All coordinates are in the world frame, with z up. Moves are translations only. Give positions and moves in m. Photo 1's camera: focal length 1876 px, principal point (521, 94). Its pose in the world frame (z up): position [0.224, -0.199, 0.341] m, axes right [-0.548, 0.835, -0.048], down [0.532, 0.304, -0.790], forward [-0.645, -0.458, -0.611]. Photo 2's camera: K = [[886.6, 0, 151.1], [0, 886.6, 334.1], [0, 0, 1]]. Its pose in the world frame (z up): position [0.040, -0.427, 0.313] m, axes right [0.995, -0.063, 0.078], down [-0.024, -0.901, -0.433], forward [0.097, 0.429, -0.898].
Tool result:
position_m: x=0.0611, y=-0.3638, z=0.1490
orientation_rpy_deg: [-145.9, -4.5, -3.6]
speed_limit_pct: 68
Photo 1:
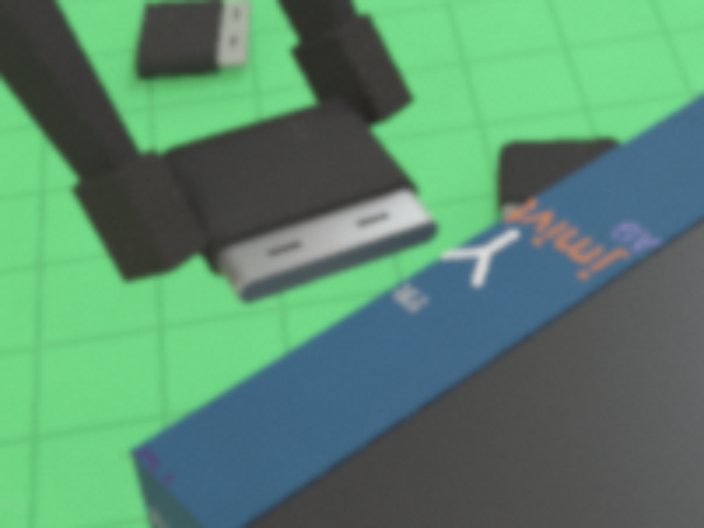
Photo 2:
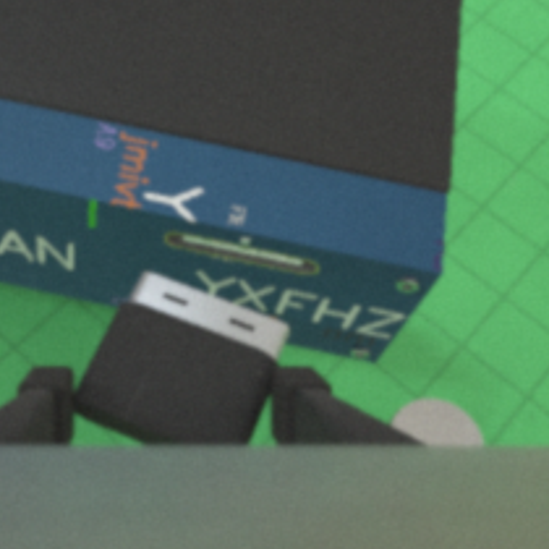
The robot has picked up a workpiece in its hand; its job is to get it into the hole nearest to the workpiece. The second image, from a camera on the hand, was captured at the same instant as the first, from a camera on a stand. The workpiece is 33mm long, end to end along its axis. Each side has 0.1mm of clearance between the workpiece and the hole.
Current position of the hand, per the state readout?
x=0.0611, y=-0.3638, z=0.1490
